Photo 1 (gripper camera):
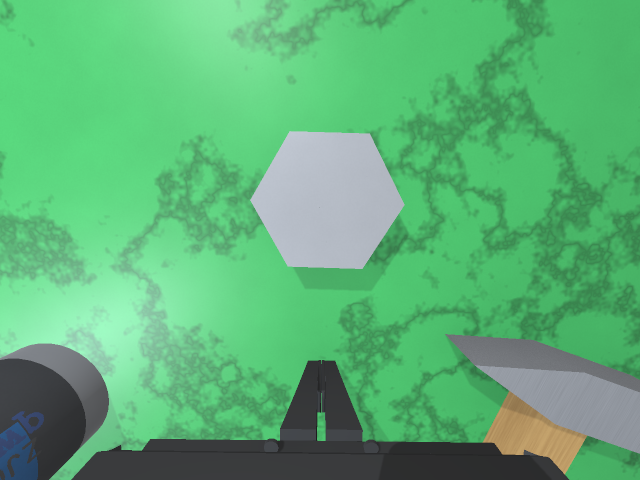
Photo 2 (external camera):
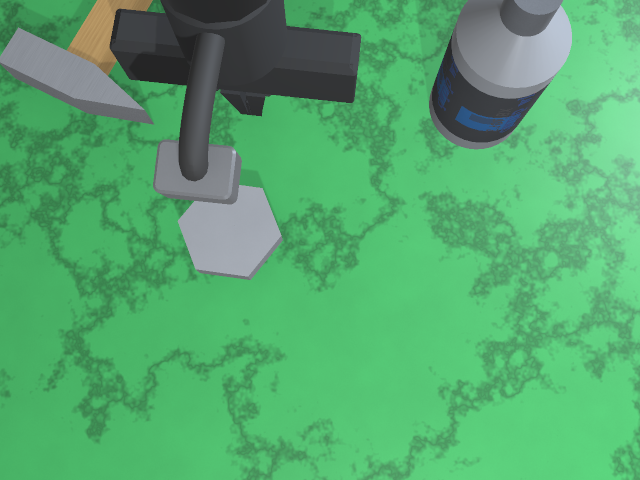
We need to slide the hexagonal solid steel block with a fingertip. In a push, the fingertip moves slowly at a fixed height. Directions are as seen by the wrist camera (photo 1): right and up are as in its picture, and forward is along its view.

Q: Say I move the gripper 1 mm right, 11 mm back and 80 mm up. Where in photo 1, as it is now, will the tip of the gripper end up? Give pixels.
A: (324, 225)

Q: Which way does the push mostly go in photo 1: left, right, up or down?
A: up

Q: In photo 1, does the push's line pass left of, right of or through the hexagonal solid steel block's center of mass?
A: Through it

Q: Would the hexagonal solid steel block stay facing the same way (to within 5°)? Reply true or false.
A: true

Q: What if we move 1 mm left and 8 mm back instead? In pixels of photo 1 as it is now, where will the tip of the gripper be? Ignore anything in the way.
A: (319, 376)

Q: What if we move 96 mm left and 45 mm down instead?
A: (151, 448)
